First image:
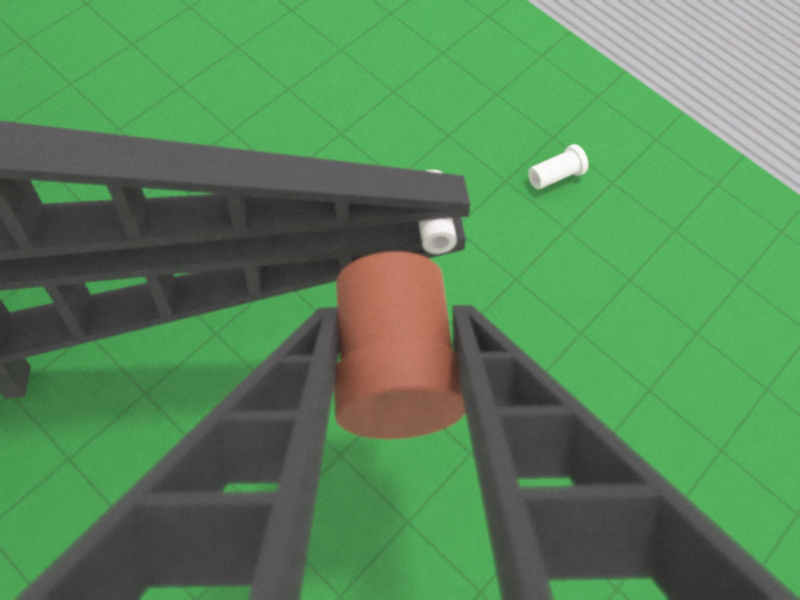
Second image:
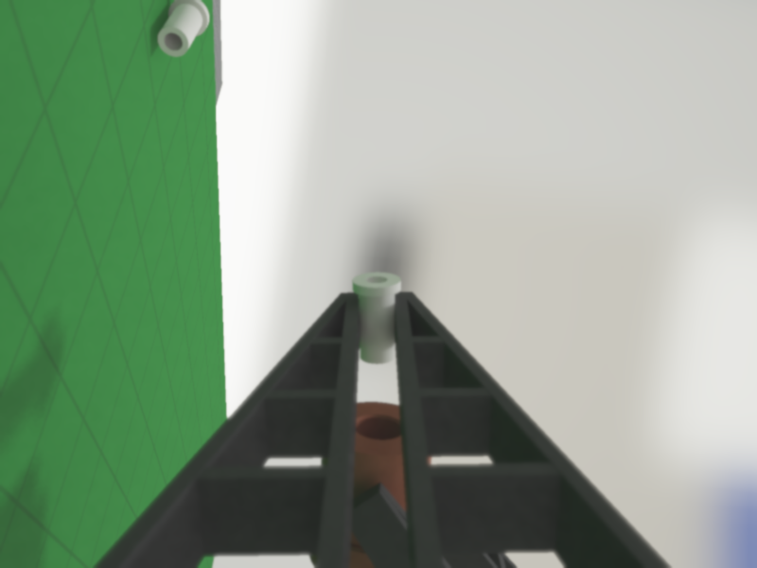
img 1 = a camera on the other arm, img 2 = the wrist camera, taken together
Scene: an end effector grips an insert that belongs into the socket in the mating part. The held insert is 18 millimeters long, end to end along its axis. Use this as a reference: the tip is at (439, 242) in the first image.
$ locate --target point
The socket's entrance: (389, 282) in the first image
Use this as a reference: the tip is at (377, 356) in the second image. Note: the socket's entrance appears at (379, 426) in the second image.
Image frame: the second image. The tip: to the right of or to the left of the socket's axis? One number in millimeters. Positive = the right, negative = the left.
-1.6

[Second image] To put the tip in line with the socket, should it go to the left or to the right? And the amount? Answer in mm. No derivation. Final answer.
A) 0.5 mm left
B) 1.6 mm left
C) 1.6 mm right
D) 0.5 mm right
C

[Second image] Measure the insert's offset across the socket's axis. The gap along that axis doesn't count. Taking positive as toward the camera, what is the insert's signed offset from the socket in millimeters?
-12.1 mm

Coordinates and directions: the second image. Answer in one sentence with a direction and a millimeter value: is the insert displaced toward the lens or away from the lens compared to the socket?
It is displaced 12.1 mm away from the lens.

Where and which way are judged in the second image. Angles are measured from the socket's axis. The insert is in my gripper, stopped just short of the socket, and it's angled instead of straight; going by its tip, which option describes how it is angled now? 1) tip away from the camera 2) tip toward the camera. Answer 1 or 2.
1

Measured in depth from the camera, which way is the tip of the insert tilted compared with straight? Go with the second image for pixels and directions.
Away from the camera

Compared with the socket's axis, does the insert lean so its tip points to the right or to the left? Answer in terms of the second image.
right

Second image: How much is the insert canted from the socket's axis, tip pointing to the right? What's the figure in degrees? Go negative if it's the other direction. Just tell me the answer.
5
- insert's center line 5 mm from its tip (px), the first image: (436, 225)
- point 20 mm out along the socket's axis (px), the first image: (382, 208)
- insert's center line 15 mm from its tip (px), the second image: (376, 291)
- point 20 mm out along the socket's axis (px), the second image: (387, 336)
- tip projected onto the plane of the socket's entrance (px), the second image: (373, 400)
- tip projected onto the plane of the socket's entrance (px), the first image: (445, 281)

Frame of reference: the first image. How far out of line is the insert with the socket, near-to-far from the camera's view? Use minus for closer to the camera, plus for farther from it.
+2.4 mm
